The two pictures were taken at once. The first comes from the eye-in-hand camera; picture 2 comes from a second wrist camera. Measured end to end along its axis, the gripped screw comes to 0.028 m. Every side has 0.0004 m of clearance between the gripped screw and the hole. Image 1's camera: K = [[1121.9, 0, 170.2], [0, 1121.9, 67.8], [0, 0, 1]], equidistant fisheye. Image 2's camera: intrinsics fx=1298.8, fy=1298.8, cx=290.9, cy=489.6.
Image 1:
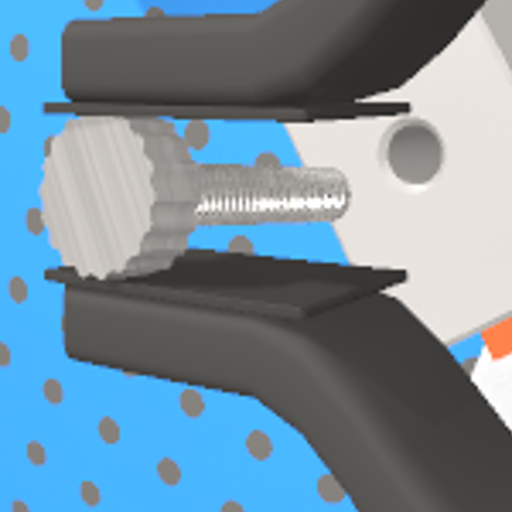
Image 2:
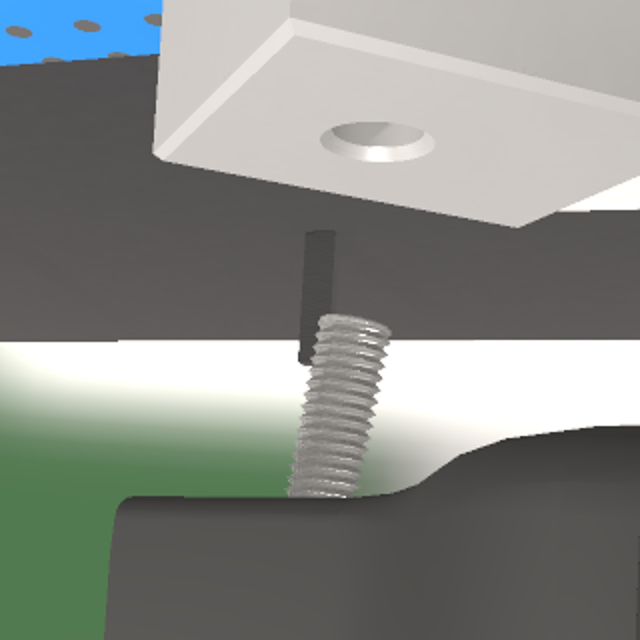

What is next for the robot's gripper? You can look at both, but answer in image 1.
Tilt the gripped screw's rear end 6 degrees toward the bottom of the picture and 5 degrees nearer to the camera, pivoting on its tip. Shift the gripped screw 0.22 cm toward the top of the picture and 0.34 cm nearer to the camera. Then push it straight in.
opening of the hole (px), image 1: (411, 155)
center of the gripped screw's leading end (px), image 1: (329, 194)
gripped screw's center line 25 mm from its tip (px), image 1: (125, 194)
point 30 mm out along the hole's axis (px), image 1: (235, 182)
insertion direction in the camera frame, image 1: [0.61, 0.00, 0.79]
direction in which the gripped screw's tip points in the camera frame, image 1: [0.69, 0.09, 0.72]
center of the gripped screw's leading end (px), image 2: (355, 323)
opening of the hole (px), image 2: (377, 142)
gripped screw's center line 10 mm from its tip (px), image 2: (325, 472)
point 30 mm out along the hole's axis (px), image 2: (351, 619)
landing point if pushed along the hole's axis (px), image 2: (364, 163)
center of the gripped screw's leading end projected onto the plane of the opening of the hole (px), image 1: (383, 183)
